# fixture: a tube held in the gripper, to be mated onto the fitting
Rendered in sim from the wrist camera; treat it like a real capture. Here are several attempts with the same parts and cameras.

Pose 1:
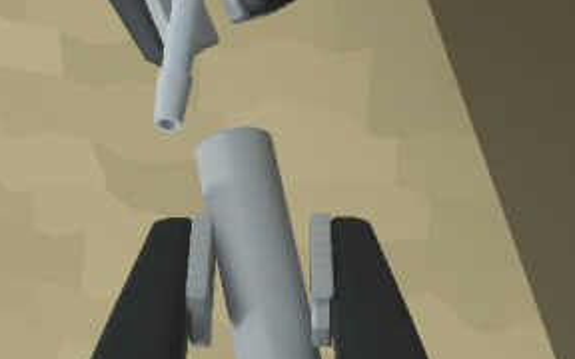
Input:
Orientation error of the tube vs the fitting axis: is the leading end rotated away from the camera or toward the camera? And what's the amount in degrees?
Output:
5 degrees toward
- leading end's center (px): [233, 143]

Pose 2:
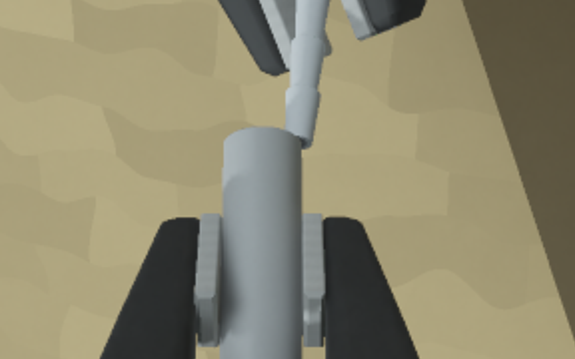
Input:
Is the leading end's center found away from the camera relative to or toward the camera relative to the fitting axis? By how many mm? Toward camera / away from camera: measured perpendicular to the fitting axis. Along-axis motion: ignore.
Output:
0.2 mm toward
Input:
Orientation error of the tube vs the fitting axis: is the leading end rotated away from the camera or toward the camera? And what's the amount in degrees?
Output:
3 degrees toward
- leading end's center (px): [262, 142]

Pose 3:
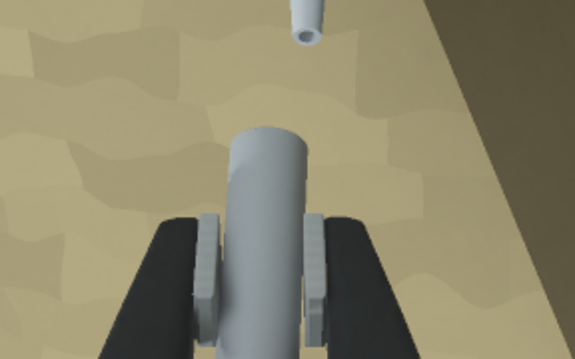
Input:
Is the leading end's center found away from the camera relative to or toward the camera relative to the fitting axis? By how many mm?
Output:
9.9 mm away
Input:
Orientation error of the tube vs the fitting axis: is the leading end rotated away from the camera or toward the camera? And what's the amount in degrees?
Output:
1 degree toward
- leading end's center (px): [269, 146]

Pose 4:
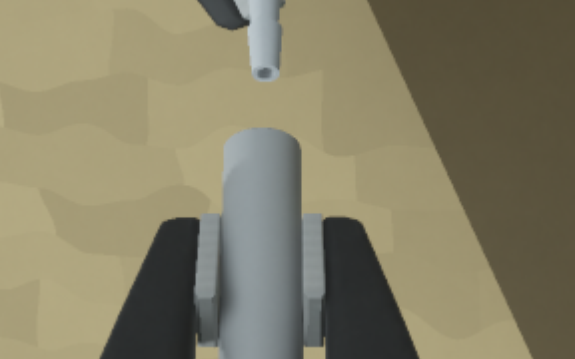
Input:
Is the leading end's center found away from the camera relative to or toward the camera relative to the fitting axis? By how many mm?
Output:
4.1 mm away
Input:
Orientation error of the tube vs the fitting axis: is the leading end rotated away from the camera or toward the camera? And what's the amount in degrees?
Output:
1 degree toward
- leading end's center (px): [262, 148]

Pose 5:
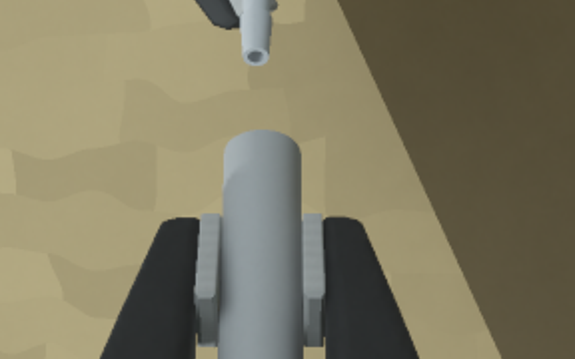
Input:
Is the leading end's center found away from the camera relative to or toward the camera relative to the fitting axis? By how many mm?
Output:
0.4 mm toward
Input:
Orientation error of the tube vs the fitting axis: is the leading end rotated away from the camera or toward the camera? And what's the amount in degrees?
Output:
0 degrees
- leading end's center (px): [262, 152]

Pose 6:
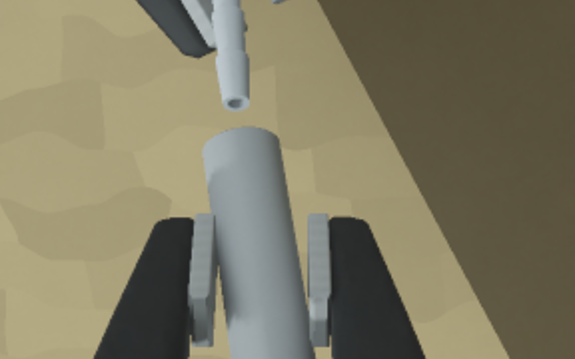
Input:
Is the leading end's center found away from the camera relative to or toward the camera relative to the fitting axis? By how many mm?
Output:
2.5 mm toward
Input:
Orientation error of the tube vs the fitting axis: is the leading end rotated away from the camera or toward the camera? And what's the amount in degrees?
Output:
5 degrees toward
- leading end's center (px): [240, 145]

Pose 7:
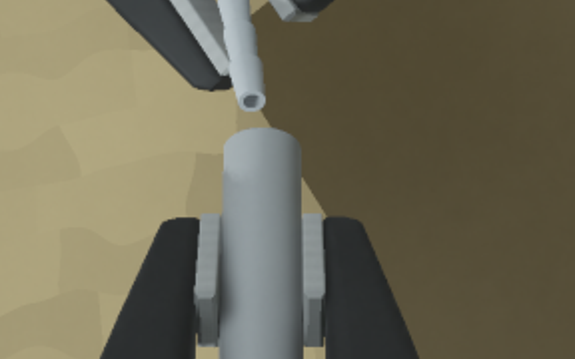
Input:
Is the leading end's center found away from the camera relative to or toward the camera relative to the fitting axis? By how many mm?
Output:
1.7 mm away
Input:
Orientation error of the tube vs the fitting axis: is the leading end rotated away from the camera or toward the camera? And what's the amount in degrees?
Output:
13 degrees toward
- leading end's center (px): [262, 148]
